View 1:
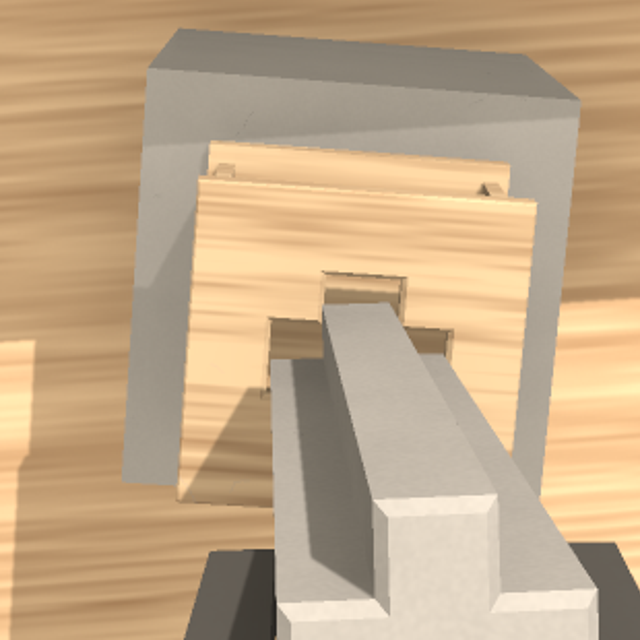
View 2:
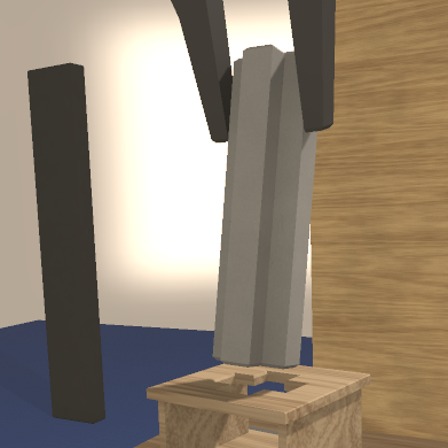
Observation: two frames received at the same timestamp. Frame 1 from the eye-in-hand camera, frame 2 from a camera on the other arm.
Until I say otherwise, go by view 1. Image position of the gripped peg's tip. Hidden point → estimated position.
[357, 389]
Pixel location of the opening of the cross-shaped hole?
[357, 364]
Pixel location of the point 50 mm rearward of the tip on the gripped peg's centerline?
[384, 478]
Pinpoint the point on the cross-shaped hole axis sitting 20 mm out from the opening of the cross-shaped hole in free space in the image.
[362, 411]
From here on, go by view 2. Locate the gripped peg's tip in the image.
[255, 363]
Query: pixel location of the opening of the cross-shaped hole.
[258, 382]
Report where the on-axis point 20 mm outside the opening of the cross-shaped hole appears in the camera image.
[256, 326]
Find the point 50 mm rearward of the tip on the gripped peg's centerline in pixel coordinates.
[265, 220]
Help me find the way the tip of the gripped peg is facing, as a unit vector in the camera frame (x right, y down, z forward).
[-0.07, 1.00, 0.04]
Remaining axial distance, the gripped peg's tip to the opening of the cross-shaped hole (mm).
6.9 mm
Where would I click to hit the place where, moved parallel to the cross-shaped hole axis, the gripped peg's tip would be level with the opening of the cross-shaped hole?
[255, 383]
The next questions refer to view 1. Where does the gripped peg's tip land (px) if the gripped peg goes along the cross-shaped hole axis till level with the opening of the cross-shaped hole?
[355, 373]
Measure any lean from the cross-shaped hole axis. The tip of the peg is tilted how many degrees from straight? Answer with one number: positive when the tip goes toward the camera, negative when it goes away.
-9°
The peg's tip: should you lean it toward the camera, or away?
toward
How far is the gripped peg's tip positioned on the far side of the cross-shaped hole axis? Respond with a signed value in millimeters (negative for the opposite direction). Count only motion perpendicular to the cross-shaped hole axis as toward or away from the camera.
1.5
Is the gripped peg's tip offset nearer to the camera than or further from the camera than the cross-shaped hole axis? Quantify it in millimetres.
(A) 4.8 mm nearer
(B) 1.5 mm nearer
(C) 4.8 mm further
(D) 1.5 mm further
D
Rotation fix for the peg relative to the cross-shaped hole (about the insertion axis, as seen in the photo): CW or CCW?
CW
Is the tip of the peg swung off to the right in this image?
No.
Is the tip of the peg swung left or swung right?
It's swung left.
